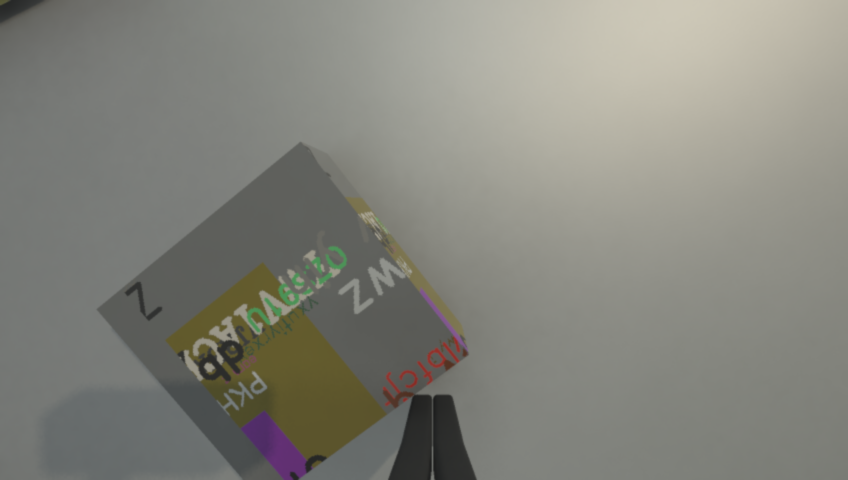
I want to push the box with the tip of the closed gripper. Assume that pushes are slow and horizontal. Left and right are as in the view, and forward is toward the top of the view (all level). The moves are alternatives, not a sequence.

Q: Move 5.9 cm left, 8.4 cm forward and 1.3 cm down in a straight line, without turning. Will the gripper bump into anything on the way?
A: Yes.

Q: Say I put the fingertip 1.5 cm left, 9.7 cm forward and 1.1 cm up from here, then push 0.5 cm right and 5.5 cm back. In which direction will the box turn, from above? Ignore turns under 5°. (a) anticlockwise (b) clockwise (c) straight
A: b

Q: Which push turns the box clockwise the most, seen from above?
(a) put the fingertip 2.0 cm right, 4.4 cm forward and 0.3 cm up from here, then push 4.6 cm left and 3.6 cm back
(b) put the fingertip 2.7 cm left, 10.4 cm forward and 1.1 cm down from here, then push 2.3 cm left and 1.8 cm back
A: (a)

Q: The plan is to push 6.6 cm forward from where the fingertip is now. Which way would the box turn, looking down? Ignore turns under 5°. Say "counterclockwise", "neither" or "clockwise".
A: counterclockwise

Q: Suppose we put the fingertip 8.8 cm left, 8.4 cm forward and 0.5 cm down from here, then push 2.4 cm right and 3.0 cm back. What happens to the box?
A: It slides along with almost no turn.

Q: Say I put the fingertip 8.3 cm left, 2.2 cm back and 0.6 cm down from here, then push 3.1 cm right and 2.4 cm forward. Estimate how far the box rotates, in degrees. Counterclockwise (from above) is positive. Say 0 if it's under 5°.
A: 18

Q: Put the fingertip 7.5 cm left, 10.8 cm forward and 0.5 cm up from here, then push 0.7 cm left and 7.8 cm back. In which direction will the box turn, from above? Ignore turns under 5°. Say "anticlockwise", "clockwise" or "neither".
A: anticlockwise

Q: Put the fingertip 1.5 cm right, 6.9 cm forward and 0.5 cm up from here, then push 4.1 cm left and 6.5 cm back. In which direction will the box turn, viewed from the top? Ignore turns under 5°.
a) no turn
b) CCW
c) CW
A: c

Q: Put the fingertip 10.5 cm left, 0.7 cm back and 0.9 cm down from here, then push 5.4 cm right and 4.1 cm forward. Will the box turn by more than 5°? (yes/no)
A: no

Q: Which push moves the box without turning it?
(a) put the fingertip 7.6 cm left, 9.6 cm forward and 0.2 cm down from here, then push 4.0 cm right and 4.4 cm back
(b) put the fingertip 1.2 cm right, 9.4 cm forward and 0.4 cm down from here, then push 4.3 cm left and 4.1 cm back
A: (b)

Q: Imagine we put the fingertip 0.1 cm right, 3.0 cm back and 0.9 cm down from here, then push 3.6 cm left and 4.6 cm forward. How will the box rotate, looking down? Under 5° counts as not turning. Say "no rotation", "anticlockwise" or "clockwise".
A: no rotation

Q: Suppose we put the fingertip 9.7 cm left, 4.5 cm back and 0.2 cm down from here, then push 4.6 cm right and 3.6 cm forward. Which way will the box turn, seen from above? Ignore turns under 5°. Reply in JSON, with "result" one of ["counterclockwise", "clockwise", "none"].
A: {"result": "counterclockwise"}
